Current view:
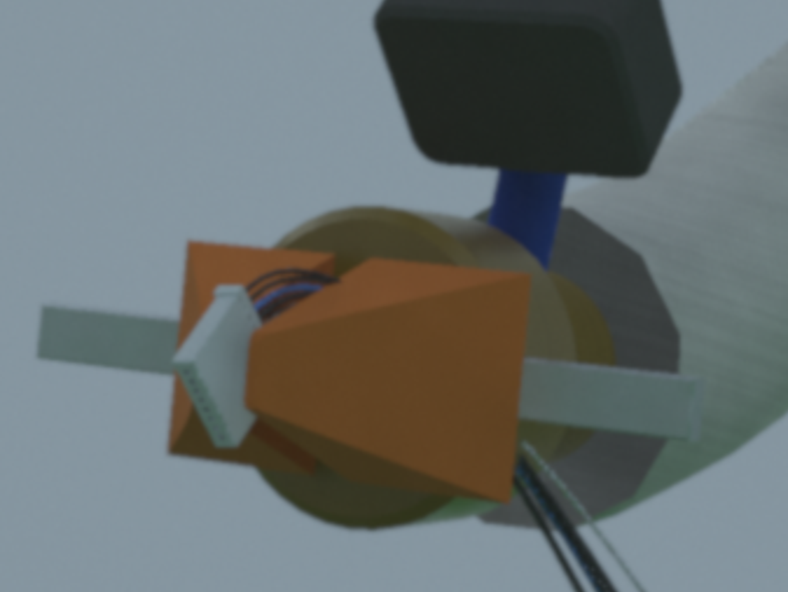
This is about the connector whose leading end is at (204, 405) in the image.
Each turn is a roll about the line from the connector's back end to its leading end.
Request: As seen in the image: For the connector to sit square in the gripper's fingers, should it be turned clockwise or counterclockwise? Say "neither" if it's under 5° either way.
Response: Clockwise

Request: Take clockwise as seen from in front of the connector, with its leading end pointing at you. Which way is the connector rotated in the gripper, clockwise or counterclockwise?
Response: Counterclockwise

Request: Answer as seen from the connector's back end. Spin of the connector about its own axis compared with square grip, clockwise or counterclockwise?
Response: Clockwise

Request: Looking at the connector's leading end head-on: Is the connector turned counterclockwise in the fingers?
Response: Yes
